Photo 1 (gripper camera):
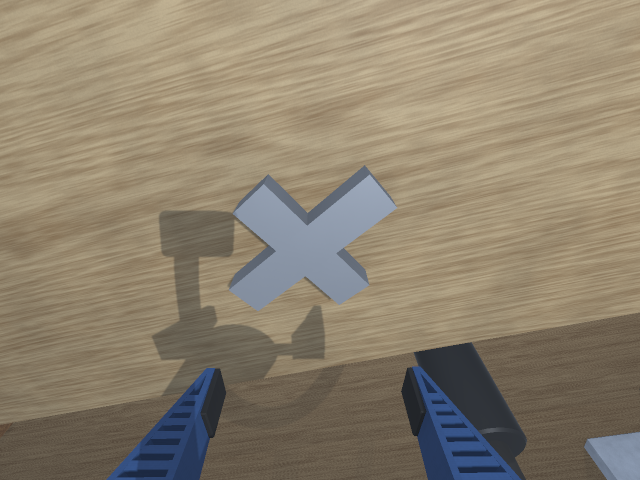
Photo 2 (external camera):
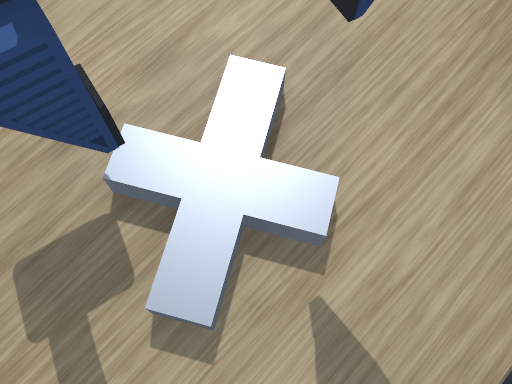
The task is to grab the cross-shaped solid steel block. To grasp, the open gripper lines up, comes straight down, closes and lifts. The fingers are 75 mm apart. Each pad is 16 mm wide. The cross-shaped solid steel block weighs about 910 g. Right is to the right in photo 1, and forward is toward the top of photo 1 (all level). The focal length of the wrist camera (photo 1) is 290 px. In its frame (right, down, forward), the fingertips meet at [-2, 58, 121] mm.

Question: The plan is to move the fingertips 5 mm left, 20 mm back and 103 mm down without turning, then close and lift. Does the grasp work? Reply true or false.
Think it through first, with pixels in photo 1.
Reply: Open fingertips: [258, 270] and [357, 270]
Their height above the table: 9 mm
Way in: a finger hits the cross-shaped solid steel block at [358, 287].
Answer: false
